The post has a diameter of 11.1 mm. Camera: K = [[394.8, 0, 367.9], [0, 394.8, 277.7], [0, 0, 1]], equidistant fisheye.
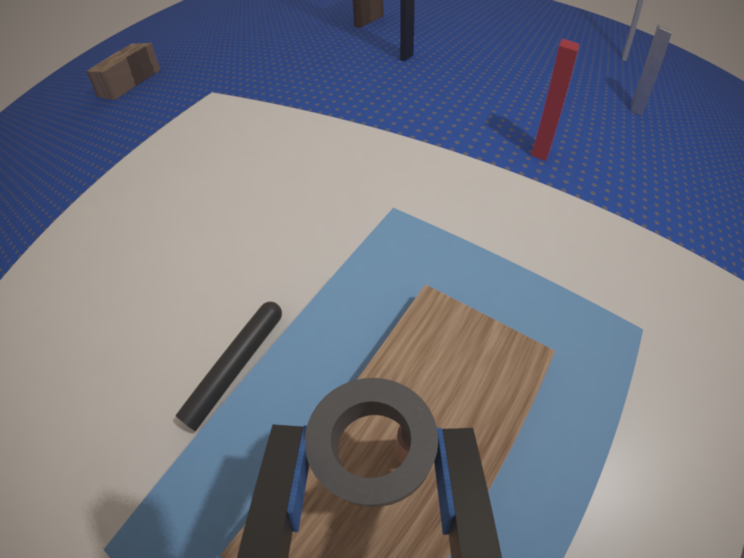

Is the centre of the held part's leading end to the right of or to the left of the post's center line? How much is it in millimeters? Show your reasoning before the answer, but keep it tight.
Lower end at (373, 448), post at (416, 433)
Gap along the axis ≈ 1.8 mm
Pushed straight on, it lands at (374, 450)
Its miss has a component of 42.7 px left
Scale that way ≈ 3.47 px/mm
Offset = 42.7 / 3.47 = 12.3 mm
Answer: left, 12.3 mm

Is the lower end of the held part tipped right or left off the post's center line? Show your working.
Lower end at (373, 448)
10 mm back along its center line: (371, 441)
If it were straight, that would be at (373, 441)
The difference has a component of 1.5 px left
At about 3.87 px/mm, that's 1.5 / 3.87 = 0.4 mm
Its tail end leans asin(0.4 / 10) = 2° that way, so its lower end points right
Answer: right

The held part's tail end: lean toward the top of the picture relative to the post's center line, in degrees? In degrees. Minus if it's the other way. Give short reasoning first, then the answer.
Lower end at (373, 448)
10 mm back along its center line: (371, 441)
If it were straight, that would be at (373, 441)
The difference has a component of 0.2 px toward the top of the picture
At about 3.67 px/mm, that's 0.2 / 3.67 = 0.1 mm
Its tail end leans asin(0.1 / 10) = 1° that way, so its lower end points toward the bottom of the picture
Answer: 1

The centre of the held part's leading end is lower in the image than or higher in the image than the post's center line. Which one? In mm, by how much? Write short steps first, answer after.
Lower end at (373, 448), post at (416, 433)
Gap along the axis ≈ 1.8 mm
Pushed straight on, it lands at (374, 450)
Its miss has a component of 15.2 px toward the bottom of the picture
Scale that way ≈ 3.3 px/mm
Offset = 15.2 / 3.3 = 4.6 mm
Answer: lower, 4.6 mm

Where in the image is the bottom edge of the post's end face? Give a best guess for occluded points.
(417, 448)

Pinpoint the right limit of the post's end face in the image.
(431, 433)

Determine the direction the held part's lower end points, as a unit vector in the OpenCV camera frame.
[0.08, 0.59, 0.80]

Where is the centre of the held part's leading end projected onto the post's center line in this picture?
(416, 432)

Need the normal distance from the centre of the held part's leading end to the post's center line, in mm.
13.1 mm
